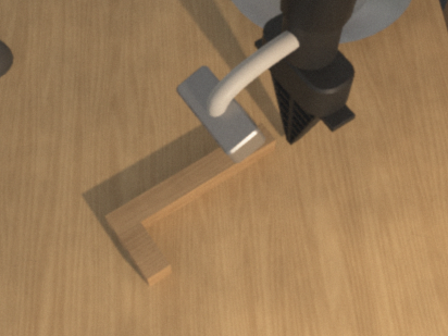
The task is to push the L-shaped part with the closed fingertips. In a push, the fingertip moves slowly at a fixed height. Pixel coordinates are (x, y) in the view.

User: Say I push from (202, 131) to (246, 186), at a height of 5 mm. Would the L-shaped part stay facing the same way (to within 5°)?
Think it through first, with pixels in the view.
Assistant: In the view, it goes mostly down.
The center of mass is at (183, 196).
The push's line passes right of the center of mass.
Pushing down, right of the center of mass, turns it clockwise.
Answer: No.
